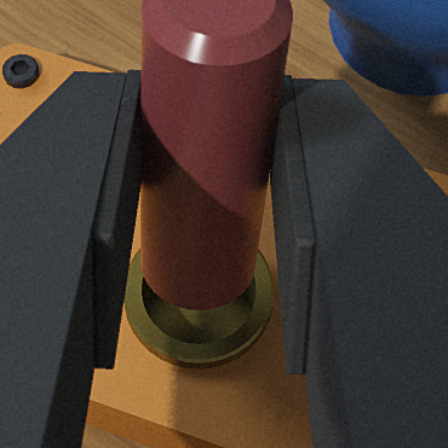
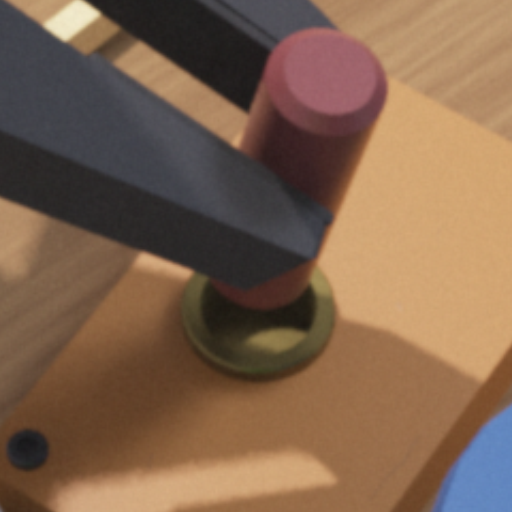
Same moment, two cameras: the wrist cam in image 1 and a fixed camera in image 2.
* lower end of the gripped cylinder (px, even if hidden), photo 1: [197, 267]
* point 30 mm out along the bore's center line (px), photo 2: [264, 186]
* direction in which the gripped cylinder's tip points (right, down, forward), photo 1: [-0.06, 0.65, 0.76]
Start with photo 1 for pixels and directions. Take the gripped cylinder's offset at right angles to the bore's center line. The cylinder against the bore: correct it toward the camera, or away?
away
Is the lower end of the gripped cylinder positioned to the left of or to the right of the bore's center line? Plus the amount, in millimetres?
0.2 mm left
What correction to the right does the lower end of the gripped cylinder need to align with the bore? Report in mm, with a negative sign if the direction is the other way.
0.2
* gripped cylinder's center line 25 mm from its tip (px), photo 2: [289, 177]
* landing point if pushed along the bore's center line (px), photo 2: [253, 301]
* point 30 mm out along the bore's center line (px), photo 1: [200, 198]
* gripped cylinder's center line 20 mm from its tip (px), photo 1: [204, 181]
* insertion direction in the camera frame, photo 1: [-0.03, 0.51, 0.86]
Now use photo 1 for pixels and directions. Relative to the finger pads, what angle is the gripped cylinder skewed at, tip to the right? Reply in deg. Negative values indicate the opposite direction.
-2
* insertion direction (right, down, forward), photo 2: [-0.01, 0.57, 0.82]
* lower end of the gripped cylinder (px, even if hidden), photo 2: [255, 264]
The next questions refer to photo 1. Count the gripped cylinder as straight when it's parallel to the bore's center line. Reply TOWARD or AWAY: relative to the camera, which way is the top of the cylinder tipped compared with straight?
AWAY
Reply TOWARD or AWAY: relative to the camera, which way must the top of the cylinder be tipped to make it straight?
TOWARD
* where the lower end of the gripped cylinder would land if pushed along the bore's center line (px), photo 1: [197, 293]
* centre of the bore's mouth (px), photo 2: [258, 304]
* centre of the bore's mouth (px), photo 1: [198, 288]
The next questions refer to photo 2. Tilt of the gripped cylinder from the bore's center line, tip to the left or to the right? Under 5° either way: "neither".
left
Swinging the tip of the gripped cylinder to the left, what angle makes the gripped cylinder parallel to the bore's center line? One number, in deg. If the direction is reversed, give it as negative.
-9
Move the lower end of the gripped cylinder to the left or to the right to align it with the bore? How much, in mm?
0.7 mm right
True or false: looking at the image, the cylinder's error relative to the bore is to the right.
False
